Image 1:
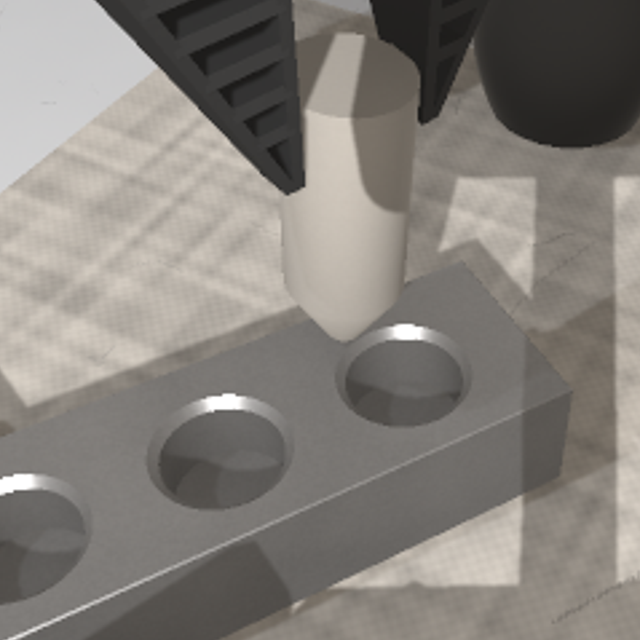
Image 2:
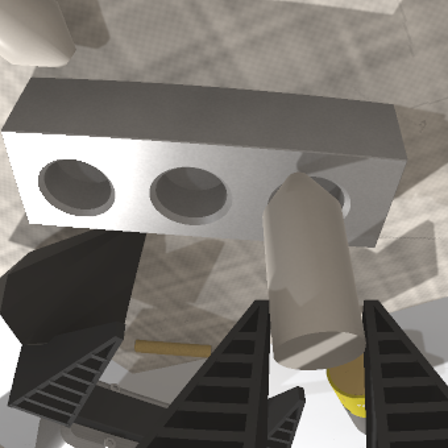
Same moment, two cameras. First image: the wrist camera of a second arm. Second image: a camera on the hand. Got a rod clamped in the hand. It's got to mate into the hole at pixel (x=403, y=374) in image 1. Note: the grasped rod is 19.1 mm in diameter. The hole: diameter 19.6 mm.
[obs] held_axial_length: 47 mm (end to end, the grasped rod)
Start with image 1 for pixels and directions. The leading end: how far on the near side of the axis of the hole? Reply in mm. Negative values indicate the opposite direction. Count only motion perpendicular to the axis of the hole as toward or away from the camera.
-9.1

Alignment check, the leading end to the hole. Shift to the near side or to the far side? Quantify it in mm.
near side, 9.1 mm

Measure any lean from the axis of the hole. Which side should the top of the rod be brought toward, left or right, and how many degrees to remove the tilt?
Left, 5°

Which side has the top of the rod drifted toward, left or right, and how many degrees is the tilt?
Right, 5°

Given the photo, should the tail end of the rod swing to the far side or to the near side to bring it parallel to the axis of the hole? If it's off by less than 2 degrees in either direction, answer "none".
none

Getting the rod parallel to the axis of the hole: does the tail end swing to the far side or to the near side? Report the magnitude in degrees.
far side, 1 degree

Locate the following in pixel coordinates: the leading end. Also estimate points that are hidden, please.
(343, 328)

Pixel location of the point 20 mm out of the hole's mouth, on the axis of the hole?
(399, 283)

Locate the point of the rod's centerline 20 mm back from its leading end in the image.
(345, 235)

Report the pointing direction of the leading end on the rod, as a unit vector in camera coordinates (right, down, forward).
[-0.12, 0.58, 0.81]

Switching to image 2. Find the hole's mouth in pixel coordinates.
(309, 206)

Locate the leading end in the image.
(297, 180)

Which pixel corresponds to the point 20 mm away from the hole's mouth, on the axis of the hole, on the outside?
(312, 265)

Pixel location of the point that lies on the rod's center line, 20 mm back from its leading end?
(306, 244)

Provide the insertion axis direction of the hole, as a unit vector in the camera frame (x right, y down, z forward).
[-0.05, -0.73, 0.68]

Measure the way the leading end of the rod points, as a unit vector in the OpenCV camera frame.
[-0.12, -0.77, 0.63]

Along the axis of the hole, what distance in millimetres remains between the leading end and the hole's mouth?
2.6 mm

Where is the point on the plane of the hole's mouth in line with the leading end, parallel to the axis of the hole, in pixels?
(297, 173)

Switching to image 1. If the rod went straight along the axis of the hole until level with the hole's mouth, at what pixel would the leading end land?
(345, 339)
